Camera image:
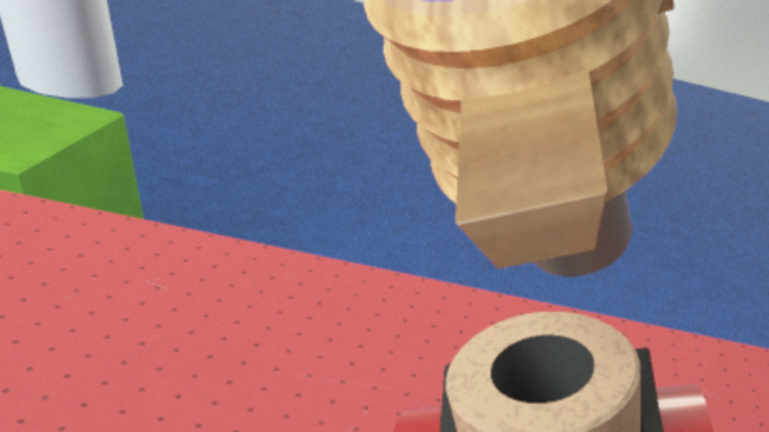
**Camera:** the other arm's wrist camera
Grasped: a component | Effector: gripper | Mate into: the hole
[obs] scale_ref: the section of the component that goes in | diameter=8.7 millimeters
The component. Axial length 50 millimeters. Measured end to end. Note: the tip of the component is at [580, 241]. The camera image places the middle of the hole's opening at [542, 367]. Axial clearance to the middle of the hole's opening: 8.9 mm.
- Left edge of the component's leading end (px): [531, 251]
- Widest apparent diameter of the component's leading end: 101 px
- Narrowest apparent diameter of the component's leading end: 65 px
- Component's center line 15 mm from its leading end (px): [535, 63]
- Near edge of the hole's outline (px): [544, 403]
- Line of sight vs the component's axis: 50.9 degrees
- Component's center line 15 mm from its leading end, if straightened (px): [565, 45]
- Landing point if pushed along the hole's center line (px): [586, 327]
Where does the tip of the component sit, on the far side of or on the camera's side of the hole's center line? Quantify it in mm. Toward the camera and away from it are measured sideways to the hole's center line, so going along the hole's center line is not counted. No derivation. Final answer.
Far side, 4.9 mm
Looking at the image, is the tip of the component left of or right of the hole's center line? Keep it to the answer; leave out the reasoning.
Right
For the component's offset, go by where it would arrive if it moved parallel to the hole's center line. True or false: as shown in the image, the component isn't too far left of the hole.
True
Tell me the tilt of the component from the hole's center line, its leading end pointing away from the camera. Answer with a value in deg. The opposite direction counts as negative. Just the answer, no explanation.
+8.2
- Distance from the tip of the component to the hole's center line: 6.5 mm
